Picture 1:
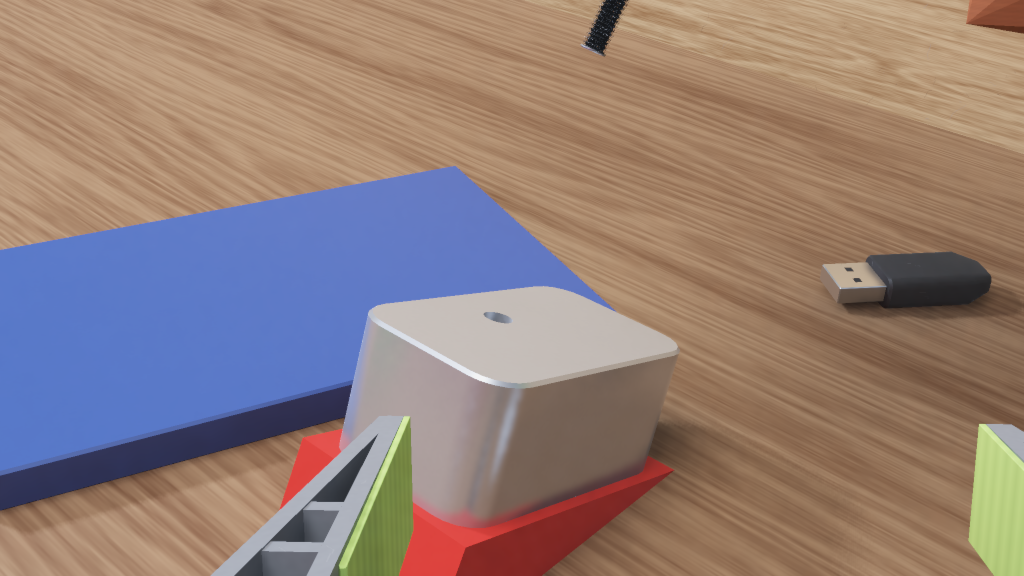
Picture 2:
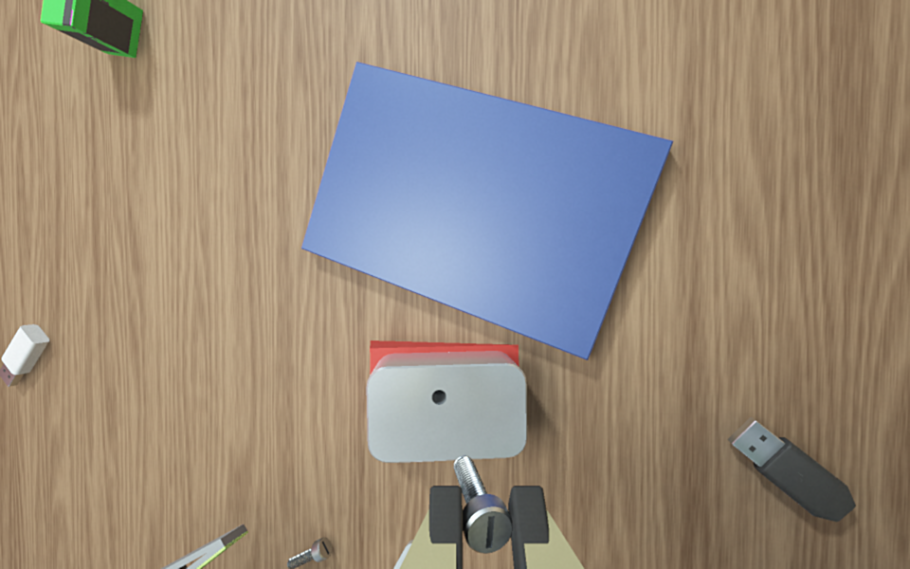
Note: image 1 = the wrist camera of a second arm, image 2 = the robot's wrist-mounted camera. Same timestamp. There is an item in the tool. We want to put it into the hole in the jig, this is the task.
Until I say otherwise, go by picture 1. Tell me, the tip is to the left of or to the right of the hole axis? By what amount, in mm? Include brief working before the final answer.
Tip at (592, 51), hole at (498, 317)
Gap along the axis ≈ 49.6 mm
Pushed straight in, it lands at (522, 318)
Its miss has a component of 23.8 px right
Scale that way ≈ 5.5 px/mm
Offset = 23.8 / 5.5 = 4.3 mm
So: 4.3 mm right

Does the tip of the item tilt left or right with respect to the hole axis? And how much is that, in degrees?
10° left

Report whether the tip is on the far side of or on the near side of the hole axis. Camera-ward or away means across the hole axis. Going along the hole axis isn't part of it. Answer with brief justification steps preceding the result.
Picture 1: tip at (592, 51), hole at (498, 317)
Picture 2: tip at (463, 464), hole at (439, 397)
Let g be the gap along the axis, d the offset away from picture 1's camera, and s the offset to the right in picture 1
s ≈ 4.3 mm
In picture 1 it looks 48.1 mm out along the axis: 0.95 g + 0.3 d = 48.1
In picture 2 it looks 4.9 mm across the axis (right is positive): 0.83 d + 0.55 s = 4.9
Solving: g = 49.7 mm, d = 3.1 mm
So: far side
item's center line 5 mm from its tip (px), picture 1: (604, 24)
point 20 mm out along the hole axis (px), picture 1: (525, 212)
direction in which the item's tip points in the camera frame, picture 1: [-0.41, 0.89, 0.23]
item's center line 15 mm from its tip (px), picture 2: (479, 505)
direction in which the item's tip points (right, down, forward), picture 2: [-0.20, -0.13, 0.97]
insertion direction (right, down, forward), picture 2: [-0.05, -0.02, 1.00]
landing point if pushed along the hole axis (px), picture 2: (453, 401)

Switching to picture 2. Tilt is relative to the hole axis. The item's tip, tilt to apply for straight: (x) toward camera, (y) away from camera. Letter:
y

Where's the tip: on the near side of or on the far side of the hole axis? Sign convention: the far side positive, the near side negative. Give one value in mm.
2.2

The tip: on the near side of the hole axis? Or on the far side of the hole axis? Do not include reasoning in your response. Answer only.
far side
